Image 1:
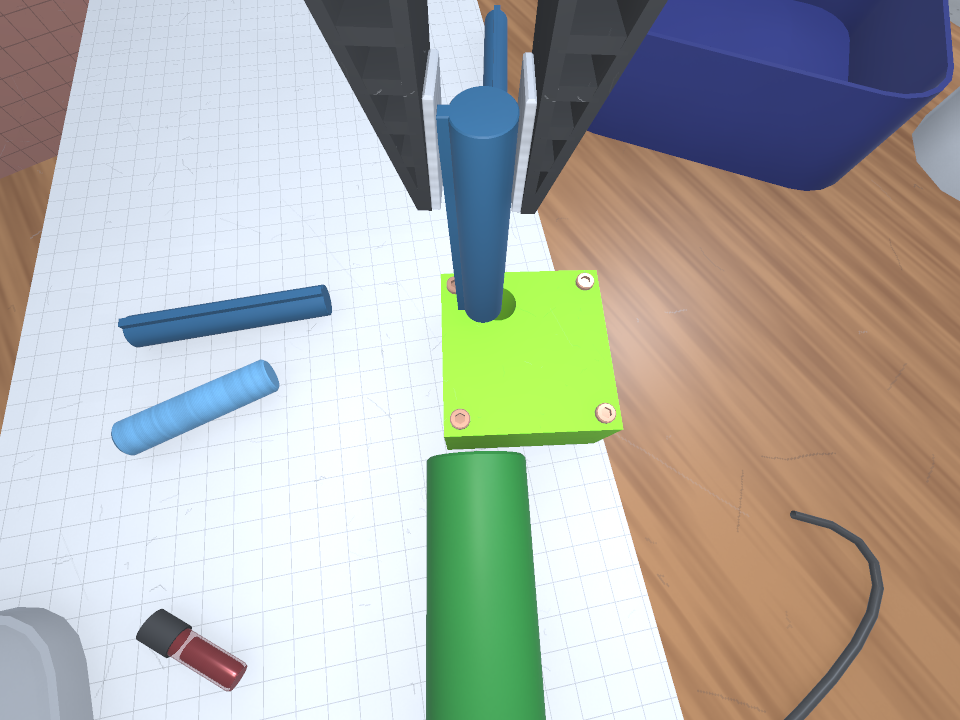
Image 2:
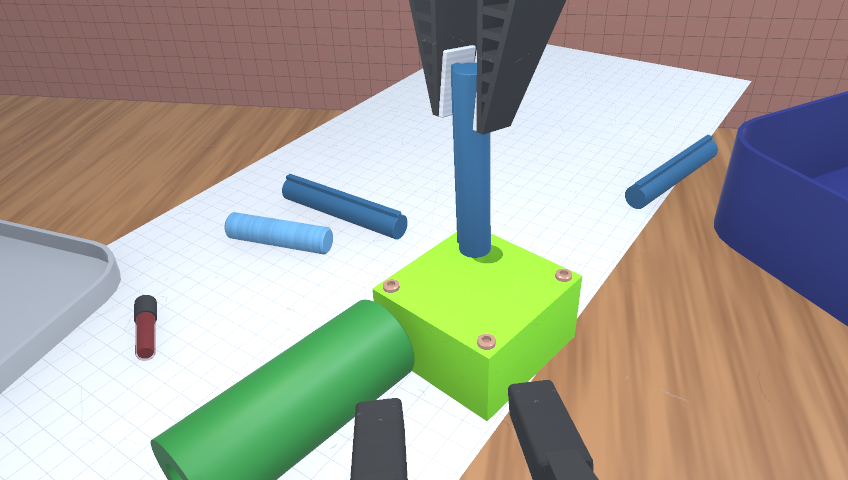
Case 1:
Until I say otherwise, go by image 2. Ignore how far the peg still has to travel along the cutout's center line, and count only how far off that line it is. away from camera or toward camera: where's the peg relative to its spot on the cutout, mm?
away from camera, 2.4 mm
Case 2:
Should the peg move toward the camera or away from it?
toward
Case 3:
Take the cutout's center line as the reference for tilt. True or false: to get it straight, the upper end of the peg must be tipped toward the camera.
True
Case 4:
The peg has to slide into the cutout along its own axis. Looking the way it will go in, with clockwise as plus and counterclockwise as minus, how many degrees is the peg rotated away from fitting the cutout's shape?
+4°
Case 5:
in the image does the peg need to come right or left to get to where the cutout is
right
